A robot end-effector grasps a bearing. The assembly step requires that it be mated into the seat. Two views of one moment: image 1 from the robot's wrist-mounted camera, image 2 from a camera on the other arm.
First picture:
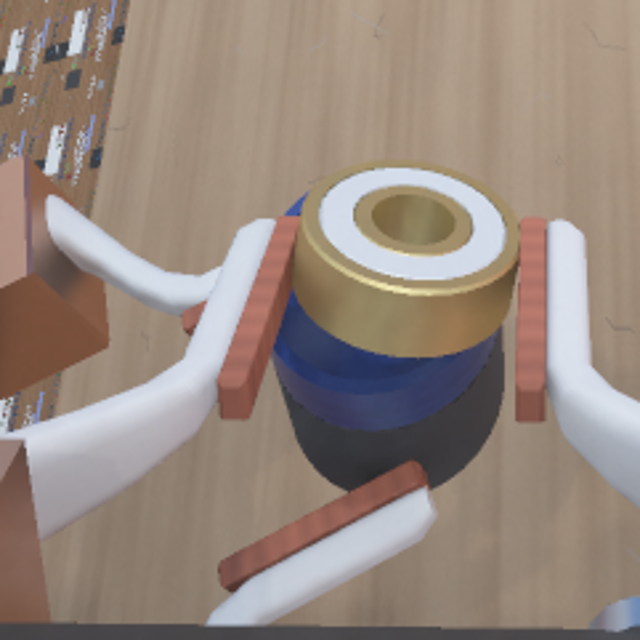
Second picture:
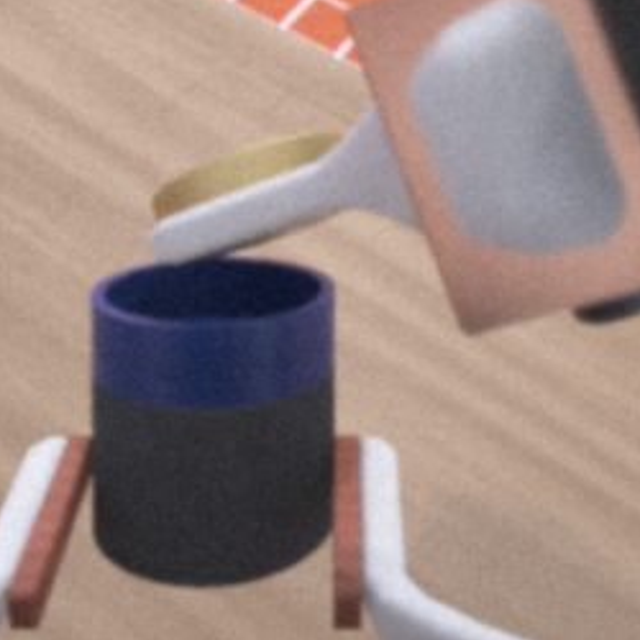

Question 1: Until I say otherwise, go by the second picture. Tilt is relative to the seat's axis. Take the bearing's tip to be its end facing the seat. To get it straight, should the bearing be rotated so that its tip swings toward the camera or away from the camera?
Away from the camera

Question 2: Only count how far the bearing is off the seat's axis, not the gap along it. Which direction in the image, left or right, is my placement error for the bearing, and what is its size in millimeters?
Right, 5 mm

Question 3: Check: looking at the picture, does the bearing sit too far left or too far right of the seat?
Too far right

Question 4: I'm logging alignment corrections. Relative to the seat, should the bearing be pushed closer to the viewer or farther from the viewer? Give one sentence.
It should be pushed closer to the viewer.

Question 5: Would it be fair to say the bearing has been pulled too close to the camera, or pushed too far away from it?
pushed

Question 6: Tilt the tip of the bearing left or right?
Left

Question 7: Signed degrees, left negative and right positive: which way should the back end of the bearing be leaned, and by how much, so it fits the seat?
+17°

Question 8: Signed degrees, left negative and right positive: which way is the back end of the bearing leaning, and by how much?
-17°
